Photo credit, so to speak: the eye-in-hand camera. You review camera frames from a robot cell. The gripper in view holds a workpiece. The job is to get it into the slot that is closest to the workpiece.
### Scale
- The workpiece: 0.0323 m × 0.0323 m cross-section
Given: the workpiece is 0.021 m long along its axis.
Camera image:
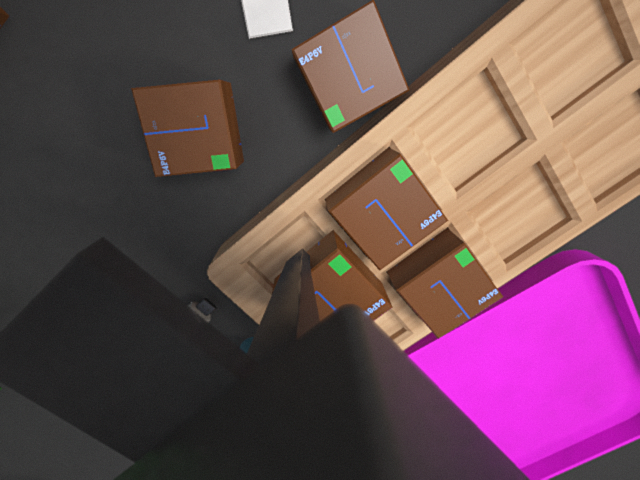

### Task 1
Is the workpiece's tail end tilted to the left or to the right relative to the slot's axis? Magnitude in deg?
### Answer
0°

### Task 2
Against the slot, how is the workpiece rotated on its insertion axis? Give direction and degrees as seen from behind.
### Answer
Anticlockwise 2°

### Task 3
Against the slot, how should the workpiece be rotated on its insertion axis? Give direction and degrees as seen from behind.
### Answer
Clockwise 2°

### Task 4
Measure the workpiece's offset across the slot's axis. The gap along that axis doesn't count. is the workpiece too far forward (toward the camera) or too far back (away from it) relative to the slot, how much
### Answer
too far back, 3 mm

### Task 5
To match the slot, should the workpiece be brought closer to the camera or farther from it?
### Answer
Closer

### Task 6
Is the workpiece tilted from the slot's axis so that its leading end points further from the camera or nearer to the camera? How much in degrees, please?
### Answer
0°

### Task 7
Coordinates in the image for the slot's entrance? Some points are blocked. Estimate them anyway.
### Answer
(299, 268)

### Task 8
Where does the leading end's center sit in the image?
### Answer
(328, 279)

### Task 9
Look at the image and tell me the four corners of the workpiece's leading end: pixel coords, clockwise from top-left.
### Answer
(277, 277), (332, 231), (379, 281), (325, 322)

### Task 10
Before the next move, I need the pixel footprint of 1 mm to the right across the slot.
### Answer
2.3

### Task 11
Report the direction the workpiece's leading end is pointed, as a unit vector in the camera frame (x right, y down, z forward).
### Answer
[-0.04, -0.36, 0.93]

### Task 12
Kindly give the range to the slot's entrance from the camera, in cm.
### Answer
15.0 cm

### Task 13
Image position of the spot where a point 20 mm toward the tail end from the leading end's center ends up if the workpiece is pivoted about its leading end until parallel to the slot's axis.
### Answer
(332, 305)
